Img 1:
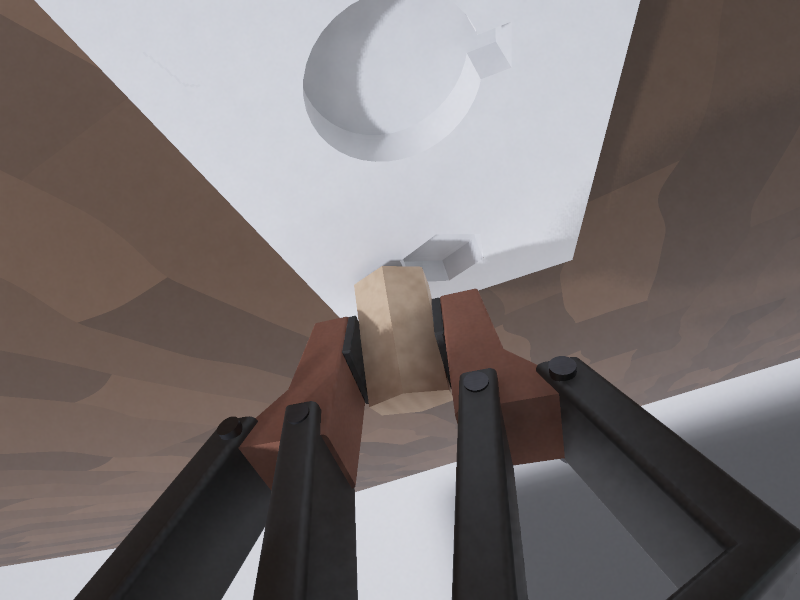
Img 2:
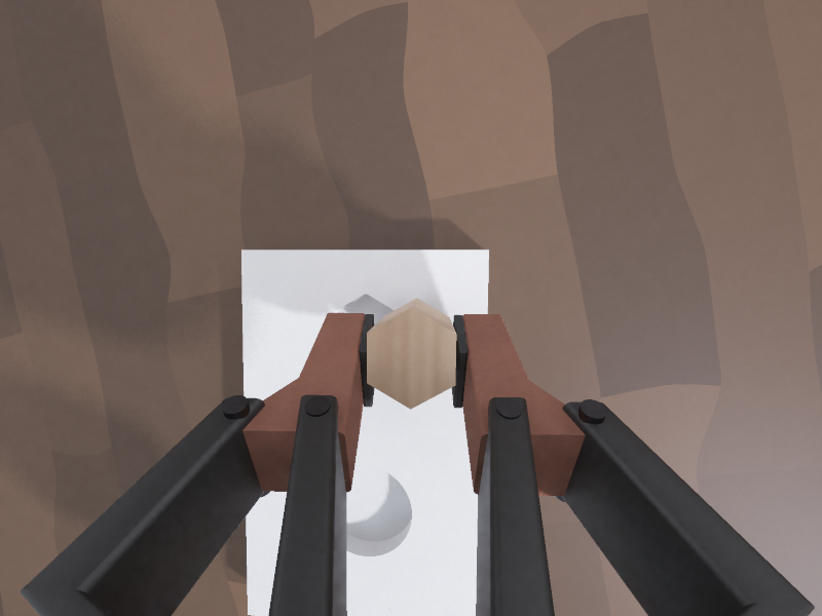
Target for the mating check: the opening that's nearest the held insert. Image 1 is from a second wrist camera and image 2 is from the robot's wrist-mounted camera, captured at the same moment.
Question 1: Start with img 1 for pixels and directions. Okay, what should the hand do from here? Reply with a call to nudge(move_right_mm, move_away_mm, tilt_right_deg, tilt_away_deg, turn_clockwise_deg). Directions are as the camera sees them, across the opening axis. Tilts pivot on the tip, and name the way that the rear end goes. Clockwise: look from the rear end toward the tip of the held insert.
nudge(15.9, -1.6, 4, 0, 0)
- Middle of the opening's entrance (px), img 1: (443, 259)
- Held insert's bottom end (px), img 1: (392, 285)
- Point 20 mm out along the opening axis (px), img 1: (465, 322)
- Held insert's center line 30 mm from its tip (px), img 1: (410, 387)
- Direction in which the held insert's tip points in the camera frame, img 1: [-0.15, -0.87, 0.47]
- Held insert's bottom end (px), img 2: (416, 335)
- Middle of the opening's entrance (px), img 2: (365, 335)
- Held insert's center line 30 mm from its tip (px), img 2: (412, 355)
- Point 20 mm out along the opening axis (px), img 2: (348, 346)
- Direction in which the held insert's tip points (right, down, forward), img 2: [0.06, -0.07, 1.00]
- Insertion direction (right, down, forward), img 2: [0.13, -0.07, 0.99]
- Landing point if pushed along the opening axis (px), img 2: (417, 334)
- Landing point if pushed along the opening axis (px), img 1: (390, 278)
